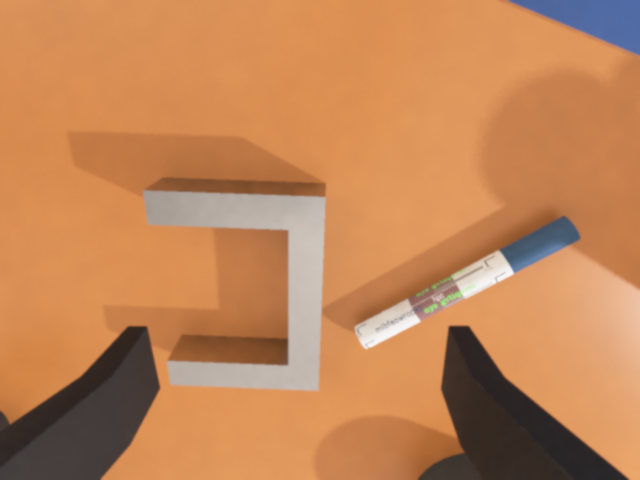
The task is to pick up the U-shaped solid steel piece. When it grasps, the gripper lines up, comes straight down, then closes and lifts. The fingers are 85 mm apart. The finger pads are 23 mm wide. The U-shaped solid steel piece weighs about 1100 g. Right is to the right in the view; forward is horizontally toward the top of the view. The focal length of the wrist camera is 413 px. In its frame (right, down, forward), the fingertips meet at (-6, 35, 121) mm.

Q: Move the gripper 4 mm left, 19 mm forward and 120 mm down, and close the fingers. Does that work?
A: No
